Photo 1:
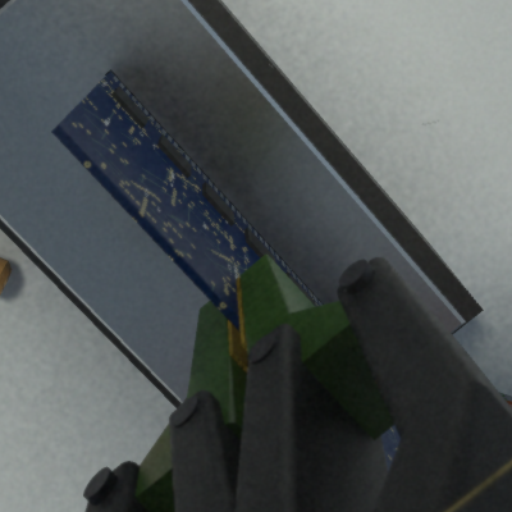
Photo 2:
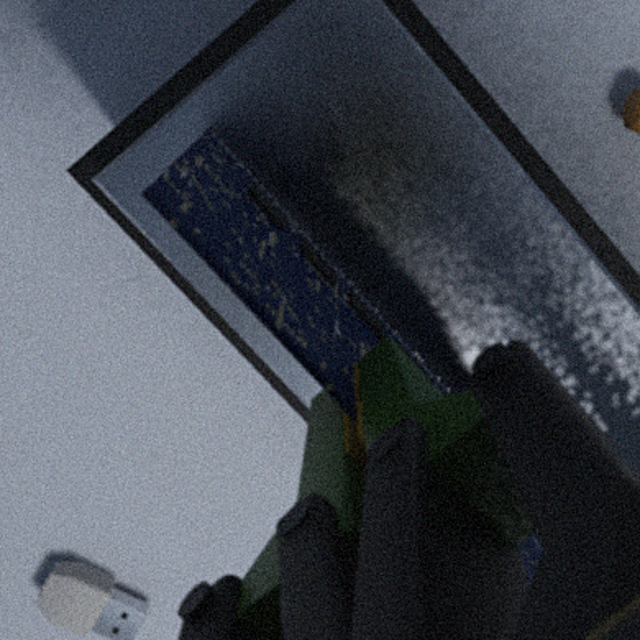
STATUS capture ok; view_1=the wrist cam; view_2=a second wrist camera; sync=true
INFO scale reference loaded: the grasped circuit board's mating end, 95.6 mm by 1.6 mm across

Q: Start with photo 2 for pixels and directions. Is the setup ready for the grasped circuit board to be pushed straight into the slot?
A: Yes. It's lined up and straight, so guide it straight in.
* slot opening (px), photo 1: [245, 224]
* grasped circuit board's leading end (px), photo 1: [246, 225]
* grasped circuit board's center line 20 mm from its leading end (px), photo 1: [250, 256]
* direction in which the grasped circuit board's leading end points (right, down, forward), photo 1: [-0.05, -0.18, 0.98]
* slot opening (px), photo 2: [365, 304]
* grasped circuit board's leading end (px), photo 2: [365, 304]
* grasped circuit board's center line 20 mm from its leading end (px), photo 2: [370, 340]
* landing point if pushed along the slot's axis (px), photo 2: [365, 303]
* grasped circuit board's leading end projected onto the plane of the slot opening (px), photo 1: [246, 224]
